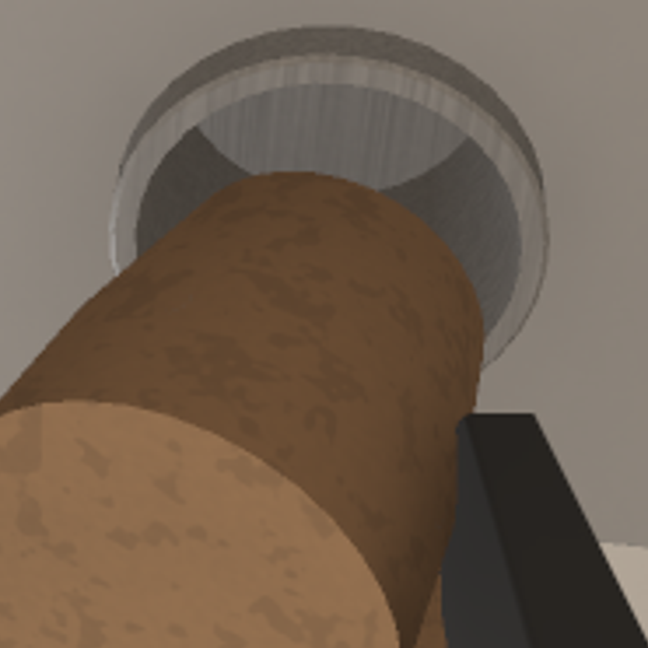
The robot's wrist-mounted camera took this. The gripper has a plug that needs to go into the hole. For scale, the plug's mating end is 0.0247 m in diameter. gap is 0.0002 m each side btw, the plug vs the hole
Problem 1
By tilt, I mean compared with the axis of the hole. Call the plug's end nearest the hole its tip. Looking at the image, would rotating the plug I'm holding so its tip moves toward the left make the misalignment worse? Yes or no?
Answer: No

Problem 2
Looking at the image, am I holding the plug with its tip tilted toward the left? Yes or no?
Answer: No

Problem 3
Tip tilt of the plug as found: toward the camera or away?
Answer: As found, the tip is tilted 2° toward the camera.
